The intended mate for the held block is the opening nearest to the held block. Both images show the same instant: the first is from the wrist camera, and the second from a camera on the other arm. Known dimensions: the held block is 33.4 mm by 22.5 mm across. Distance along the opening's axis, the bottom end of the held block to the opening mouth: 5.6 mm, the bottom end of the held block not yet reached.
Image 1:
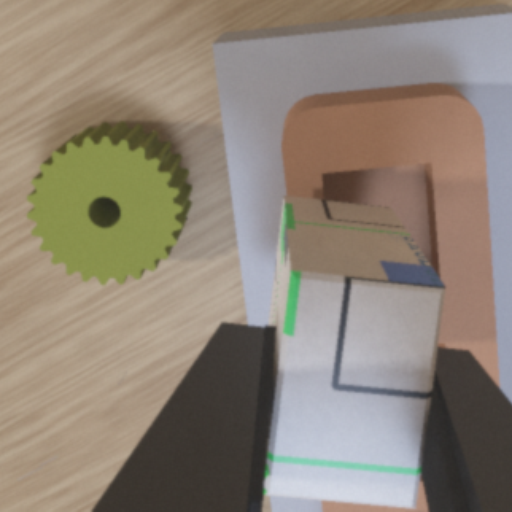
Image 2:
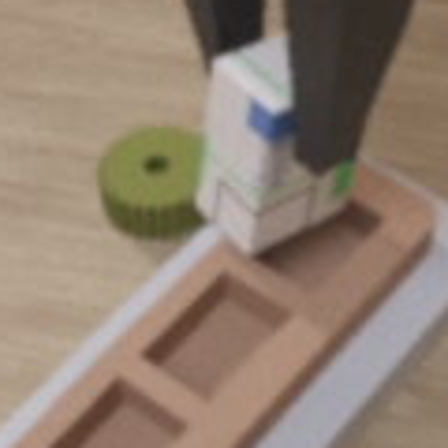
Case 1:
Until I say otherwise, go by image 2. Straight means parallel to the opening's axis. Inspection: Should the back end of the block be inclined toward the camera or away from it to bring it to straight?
The back end should be inclined 3.1° toward the camera.
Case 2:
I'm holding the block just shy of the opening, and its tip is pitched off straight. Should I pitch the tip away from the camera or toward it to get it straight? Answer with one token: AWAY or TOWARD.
AWAY
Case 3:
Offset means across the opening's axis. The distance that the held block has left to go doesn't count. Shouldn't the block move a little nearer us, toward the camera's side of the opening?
Yes
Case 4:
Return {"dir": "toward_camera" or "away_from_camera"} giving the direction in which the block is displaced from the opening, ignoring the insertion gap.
{"dir": "away_from_camera"}
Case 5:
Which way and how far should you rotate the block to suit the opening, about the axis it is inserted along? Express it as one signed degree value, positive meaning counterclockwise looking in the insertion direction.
+13.0°
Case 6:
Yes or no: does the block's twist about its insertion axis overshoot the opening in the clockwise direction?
Yes
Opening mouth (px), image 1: [383, 243]
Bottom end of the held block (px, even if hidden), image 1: [327, 278]
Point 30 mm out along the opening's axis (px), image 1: [399, 311]
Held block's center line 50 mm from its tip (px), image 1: [354, 391]
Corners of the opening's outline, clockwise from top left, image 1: [321, 173], [431, 162], [442, 312], [336, 321]
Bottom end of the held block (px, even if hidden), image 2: [269, 208]
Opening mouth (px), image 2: [315, 234]
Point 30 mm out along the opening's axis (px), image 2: [321, 158]
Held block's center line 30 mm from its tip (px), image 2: [286, 126]
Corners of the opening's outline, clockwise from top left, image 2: [242, 252], [318, 179], [386, 218], [312, 295]
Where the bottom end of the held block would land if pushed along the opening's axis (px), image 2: [269, 221]
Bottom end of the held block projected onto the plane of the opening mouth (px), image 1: [326, 266]
